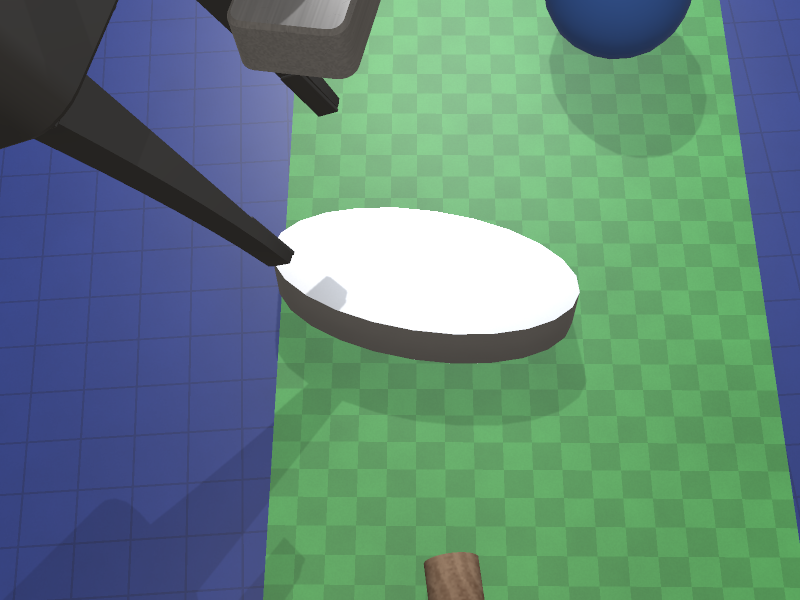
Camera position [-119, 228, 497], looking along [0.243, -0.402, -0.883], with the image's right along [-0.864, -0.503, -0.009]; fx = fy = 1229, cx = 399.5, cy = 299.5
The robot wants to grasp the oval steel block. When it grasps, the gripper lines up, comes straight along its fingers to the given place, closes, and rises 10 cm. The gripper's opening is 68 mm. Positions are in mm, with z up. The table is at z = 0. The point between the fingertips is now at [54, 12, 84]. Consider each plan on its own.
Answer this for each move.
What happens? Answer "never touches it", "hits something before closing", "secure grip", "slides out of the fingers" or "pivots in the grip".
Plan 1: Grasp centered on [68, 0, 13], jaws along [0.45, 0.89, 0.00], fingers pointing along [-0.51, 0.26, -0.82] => slides out of the fingers
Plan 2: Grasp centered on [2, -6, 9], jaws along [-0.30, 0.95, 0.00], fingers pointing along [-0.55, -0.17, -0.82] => secure grip
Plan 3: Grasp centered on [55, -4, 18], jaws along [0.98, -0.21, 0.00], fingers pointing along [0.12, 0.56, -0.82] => hits something before closing
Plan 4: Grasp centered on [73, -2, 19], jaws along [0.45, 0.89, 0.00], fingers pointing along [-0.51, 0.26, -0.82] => never touches it
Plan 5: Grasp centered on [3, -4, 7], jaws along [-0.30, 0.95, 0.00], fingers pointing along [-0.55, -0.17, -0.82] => secure grip
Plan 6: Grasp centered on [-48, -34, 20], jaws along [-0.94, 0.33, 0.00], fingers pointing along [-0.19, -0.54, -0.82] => hits something before closing
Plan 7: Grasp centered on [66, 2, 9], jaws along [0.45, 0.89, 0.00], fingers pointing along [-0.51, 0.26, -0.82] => slides out of the fingers
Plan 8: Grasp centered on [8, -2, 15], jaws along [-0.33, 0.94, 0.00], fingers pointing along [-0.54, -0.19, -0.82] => secure grip
